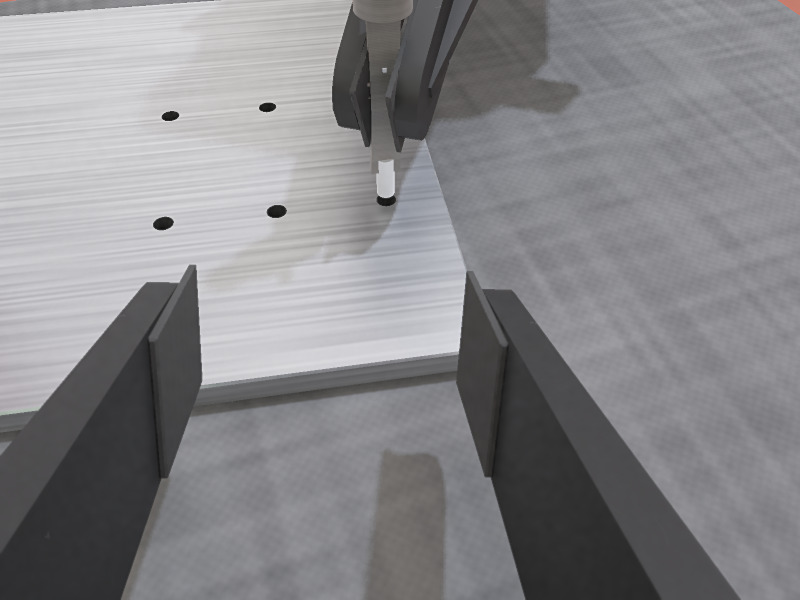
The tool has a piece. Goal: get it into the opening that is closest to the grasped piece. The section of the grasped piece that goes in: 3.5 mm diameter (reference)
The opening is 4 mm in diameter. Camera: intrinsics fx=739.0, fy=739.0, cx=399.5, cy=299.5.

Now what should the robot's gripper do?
It's lined up and straight, so push it straight in.
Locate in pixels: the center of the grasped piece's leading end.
(385, 192)
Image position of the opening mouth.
(386, 199)
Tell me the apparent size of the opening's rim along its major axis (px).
20 px
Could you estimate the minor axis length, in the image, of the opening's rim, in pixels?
13 px
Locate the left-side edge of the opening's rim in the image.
(376, 199)
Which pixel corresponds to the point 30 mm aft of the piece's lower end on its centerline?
(383, 55)
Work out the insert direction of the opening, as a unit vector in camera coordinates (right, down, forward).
[0.00, 0.67, 0.74]
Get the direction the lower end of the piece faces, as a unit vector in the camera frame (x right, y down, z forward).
[0.00, 0.67, 0.74]
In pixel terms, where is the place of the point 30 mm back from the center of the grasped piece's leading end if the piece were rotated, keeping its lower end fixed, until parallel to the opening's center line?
(384, 55)
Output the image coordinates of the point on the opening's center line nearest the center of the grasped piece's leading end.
(386, 191)
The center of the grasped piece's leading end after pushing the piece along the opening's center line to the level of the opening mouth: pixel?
(385, 200)
